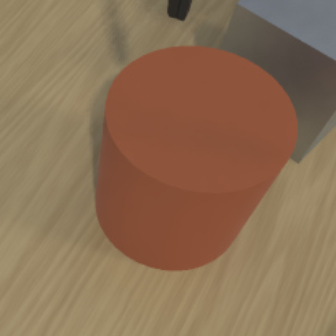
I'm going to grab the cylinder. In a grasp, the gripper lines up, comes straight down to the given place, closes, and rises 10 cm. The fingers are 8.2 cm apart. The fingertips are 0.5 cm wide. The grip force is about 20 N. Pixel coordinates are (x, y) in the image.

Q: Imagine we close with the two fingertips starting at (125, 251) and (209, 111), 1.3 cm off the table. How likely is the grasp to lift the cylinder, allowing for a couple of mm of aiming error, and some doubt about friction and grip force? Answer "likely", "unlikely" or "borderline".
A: likely
